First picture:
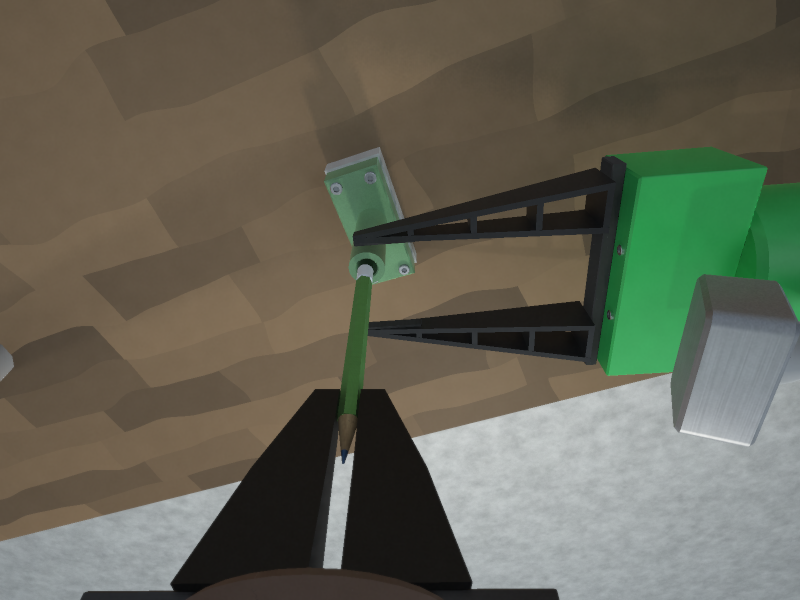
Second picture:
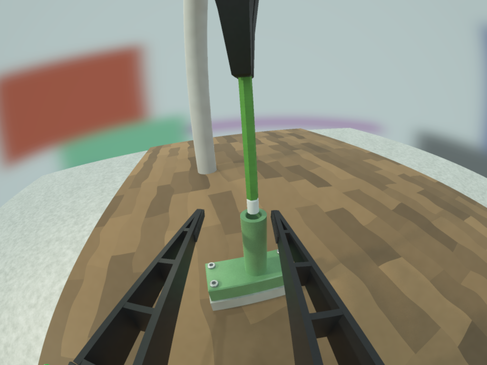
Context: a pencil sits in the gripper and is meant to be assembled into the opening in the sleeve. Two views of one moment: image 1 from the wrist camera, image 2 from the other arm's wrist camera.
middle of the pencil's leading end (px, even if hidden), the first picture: (365, 270)
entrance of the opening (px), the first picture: (366, 268)
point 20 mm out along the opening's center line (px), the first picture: (364, 290)
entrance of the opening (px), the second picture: (253, 214)
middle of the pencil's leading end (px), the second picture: (253, 212)
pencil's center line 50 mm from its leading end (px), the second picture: (248, 137)
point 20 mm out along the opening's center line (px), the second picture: (252, 187)
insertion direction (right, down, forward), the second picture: [0.07, 0.91, 0.40]
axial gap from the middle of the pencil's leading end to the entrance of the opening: 1 mm
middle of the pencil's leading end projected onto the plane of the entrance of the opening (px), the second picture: (253, 214)
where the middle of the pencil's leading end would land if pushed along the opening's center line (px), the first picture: (365, 268)
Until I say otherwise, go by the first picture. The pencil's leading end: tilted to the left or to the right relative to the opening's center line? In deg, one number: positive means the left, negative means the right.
0
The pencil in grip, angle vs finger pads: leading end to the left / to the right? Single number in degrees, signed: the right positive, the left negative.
0
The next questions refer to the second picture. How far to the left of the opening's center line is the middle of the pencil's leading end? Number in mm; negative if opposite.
0
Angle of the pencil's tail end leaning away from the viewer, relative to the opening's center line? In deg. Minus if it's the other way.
0
